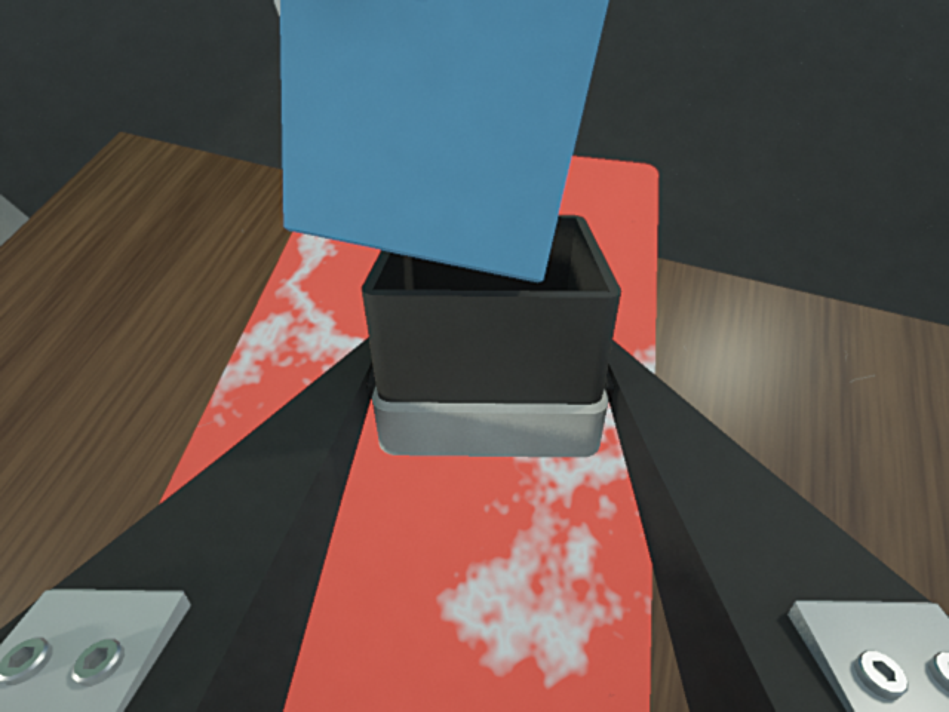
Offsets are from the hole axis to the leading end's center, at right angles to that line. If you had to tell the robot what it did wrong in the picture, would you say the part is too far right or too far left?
I'd say it's too far left.
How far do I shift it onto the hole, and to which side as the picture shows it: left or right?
12 mm to the right
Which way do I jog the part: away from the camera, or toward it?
away
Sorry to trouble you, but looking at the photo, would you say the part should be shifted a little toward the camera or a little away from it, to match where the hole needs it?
away
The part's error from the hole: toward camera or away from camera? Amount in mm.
Toward camera, 9 mm.
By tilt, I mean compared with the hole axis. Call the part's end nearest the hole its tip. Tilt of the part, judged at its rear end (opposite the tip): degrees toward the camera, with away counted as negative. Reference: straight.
-7.1°
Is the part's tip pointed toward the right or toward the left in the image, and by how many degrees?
Toward the left, 9.9°
